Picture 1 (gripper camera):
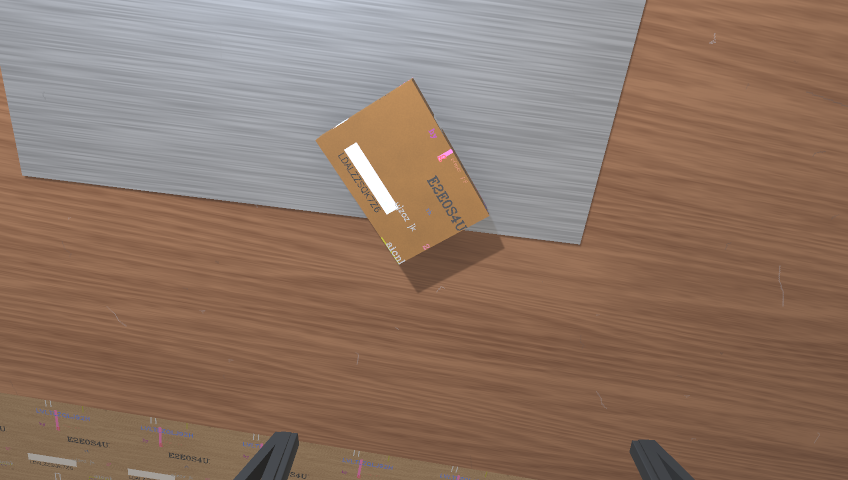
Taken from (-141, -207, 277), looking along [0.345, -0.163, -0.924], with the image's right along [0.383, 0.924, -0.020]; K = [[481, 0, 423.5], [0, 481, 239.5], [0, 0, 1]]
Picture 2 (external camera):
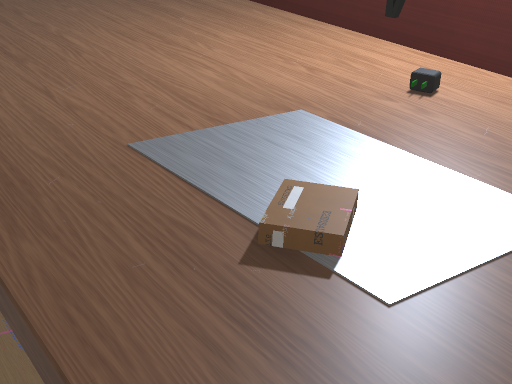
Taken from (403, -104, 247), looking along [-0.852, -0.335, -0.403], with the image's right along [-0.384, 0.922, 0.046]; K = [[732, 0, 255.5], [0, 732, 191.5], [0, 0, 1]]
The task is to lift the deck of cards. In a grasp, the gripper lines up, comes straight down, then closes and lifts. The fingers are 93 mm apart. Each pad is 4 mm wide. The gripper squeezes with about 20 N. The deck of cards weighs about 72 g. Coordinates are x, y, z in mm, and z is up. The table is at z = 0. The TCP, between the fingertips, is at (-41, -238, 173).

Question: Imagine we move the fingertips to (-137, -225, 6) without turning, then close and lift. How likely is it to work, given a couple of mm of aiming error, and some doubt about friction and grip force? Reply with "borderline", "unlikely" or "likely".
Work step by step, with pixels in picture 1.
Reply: Open fingertips: (316, 61) and (492, 63)
Their height above the table: 6 mm
Way in: clear.
Between the pads: nothing. They close 6 mm to the side of it.
Answer: unlikely

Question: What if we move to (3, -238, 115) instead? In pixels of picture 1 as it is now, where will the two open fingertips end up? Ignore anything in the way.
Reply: (383, 407) and (602, 412)

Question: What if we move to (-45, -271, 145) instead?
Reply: (231, 394) and (501, 399)
